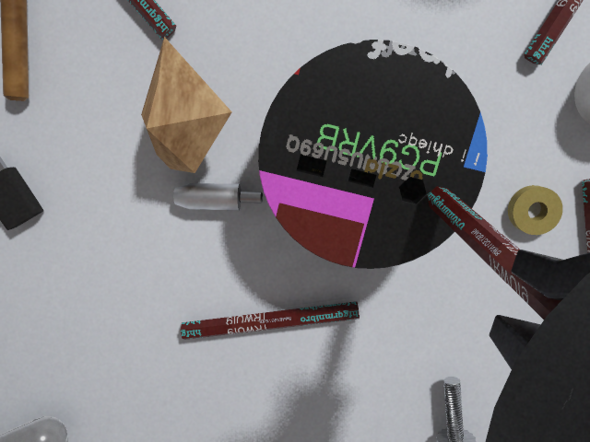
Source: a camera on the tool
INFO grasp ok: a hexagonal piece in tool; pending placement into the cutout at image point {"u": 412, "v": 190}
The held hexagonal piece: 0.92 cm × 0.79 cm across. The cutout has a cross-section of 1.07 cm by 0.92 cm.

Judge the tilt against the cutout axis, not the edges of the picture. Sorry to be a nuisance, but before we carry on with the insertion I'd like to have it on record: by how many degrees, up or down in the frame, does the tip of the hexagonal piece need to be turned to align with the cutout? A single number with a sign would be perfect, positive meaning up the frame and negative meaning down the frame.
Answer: -13°
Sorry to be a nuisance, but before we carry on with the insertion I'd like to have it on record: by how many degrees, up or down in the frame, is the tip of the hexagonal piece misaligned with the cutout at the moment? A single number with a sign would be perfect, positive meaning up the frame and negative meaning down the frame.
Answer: +13°
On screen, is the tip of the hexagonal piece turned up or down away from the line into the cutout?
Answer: up
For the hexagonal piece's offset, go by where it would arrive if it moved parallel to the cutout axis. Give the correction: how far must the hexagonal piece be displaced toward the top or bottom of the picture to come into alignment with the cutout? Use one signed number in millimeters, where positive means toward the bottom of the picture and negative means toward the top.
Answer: -2 mm
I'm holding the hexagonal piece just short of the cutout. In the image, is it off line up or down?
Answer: down
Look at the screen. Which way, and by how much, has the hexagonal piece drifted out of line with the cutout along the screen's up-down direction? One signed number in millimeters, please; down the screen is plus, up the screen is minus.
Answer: +2 mm
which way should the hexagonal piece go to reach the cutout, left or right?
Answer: left
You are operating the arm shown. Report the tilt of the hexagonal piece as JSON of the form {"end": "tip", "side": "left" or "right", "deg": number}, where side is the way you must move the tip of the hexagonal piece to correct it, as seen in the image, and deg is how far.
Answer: {"end": "tip", "side": "right", "deg": 10}
